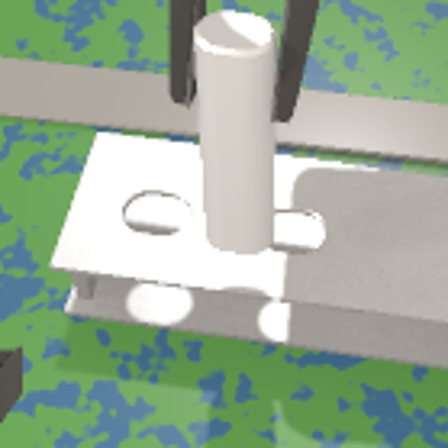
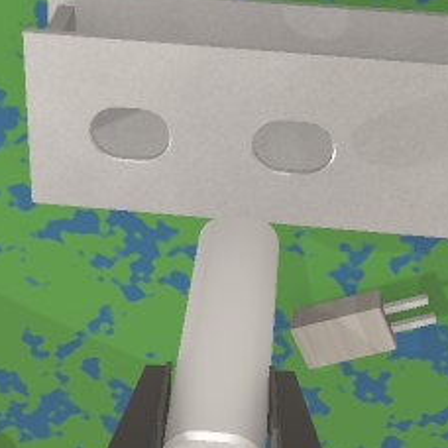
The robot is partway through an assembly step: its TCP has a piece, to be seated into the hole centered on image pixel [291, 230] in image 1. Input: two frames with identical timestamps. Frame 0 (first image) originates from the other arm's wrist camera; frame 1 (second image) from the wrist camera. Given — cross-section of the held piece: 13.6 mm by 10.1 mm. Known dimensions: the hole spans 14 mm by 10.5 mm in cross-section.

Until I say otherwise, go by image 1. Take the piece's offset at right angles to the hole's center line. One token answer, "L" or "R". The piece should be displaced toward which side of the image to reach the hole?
R

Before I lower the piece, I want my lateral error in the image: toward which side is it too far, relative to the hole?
The left.

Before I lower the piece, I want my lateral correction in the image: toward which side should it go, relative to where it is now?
The right.

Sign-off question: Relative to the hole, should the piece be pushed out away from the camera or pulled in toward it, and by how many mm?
Out away from the camera, 8.7 mm

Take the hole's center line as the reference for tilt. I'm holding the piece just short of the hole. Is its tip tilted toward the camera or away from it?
Toward the camera.

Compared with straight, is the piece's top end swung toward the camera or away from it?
The top end is swung away from the camera.

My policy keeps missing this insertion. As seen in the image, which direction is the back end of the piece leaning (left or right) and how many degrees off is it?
Right, 2 degrees

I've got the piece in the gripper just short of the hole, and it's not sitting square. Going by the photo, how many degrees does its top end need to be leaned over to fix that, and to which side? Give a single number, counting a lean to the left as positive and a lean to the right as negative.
2°

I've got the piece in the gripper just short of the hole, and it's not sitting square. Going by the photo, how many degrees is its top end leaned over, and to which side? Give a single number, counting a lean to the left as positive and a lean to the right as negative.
-2°
